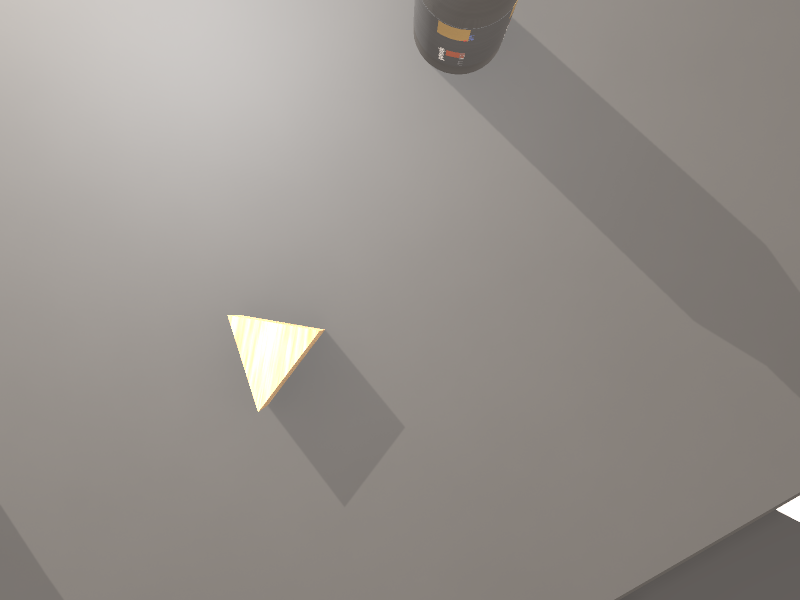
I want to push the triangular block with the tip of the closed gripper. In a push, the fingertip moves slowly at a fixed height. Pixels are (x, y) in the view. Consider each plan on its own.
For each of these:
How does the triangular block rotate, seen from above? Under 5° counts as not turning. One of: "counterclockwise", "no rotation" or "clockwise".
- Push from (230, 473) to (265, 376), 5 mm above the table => counterclockwise
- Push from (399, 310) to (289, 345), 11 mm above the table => counterclockwise
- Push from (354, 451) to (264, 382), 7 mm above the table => clockwise
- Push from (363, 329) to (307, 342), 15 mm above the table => counterclockwise
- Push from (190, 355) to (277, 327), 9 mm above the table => clockwise
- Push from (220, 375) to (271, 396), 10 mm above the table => counterclockwise
